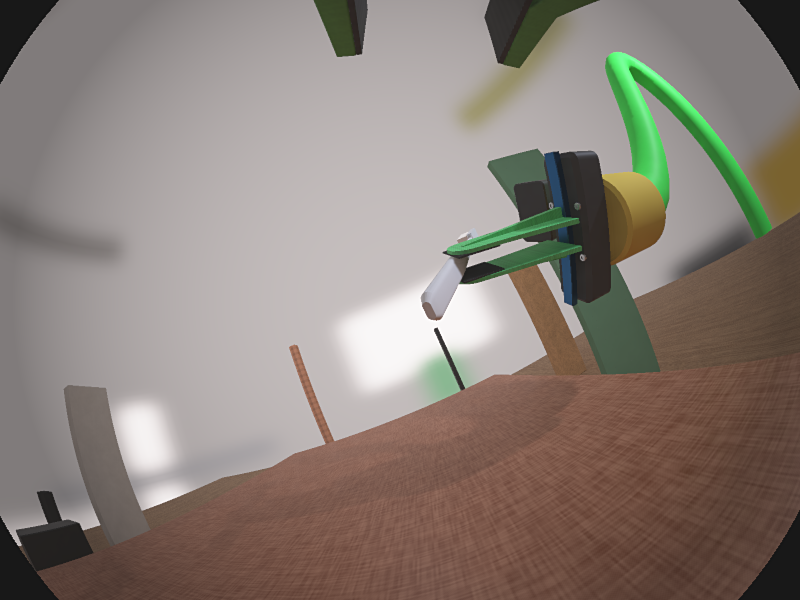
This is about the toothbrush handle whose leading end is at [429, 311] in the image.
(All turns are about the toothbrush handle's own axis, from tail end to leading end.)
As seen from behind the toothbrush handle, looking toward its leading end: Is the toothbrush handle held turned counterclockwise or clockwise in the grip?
Clockwise
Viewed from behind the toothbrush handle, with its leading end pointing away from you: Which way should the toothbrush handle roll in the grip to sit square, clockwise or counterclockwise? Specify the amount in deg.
13 degrees counterclockwise
